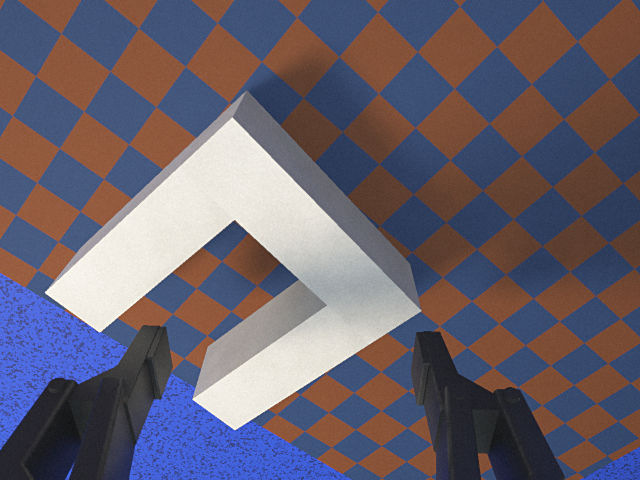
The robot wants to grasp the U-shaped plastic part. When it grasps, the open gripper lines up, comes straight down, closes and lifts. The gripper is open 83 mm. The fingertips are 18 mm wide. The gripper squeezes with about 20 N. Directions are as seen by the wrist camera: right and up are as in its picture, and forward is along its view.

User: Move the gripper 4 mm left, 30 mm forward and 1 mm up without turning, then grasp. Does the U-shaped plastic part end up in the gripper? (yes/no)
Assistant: yes

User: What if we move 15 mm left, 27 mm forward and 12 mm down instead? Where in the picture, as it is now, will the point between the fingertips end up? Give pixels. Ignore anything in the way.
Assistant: [257, 366]
